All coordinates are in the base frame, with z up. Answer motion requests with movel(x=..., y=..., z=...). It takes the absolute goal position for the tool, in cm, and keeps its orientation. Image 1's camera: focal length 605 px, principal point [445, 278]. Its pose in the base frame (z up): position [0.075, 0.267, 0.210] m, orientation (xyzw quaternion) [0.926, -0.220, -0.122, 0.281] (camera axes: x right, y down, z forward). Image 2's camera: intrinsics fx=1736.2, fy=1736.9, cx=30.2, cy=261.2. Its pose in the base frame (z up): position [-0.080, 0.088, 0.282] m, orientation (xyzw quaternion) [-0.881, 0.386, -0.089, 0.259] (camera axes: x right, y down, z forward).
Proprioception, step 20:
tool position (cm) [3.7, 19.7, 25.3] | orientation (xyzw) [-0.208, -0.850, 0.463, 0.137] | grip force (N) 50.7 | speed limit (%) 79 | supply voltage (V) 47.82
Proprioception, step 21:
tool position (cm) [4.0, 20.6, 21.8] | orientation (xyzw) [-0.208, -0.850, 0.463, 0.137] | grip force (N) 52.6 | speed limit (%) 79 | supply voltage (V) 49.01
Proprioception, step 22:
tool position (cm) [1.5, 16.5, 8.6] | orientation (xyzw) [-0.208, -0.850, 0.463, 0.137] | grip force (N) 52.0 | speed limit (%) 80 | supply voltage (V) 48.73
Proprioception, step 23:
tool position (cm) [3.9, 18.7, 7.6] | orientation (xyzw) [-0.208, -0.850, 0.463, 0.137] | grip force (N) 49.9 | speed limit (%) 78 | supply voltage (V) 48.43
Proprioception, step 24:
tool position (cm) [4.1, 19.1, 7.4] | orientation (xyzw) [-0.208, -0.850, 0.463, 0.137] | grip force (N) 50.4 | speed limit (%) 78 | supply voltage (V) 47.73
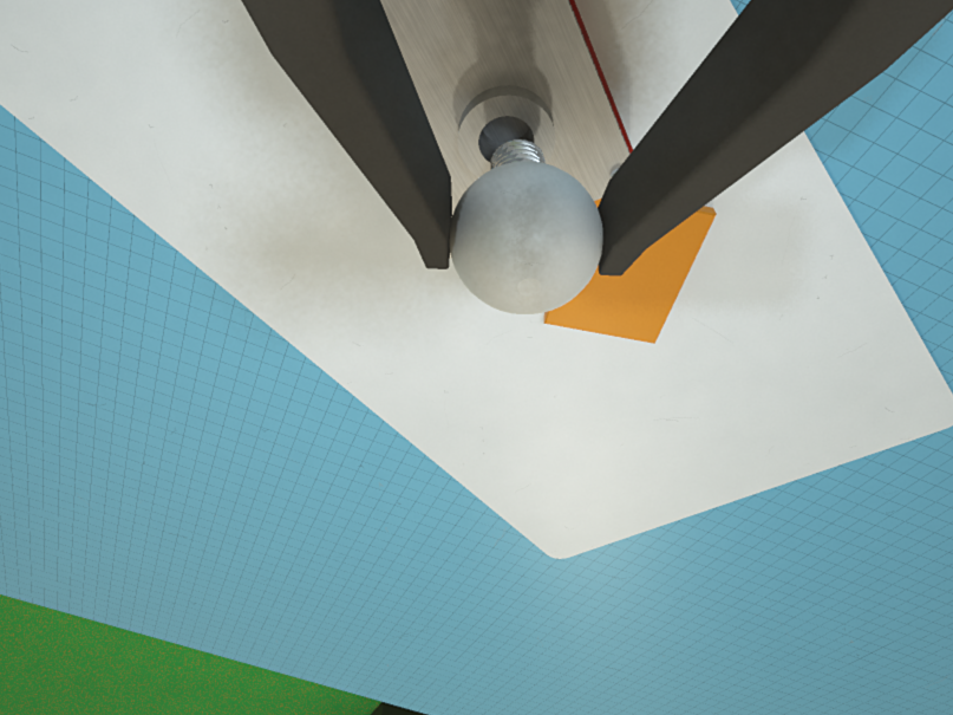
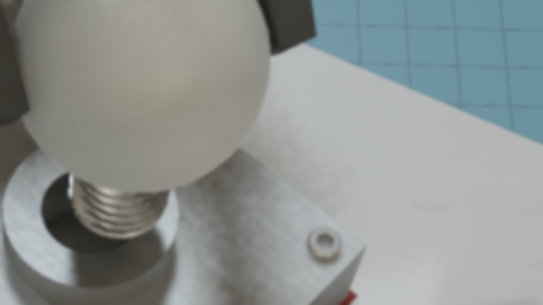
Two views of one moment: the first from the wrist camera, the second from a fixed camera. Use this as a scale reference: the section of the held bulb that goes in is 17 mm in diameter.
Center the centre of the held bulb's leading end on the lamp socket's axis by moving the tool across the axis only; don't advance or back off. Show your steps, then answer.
Now at [4.1, 19.1, 7.4]
Move by [-0.2, 0.4, 0.0]
x: 4.1 - 0.2 = 3.9
y: 19.1 + 0.4 = 19.5
z: 7.4 + 0.0 = 7.4
Final answer: movel(x=3.9, y=19.5, z=7.4)
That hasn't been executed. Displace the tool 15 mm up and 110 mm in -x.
movel(x=-6.9, y=19.1, z=8.9)
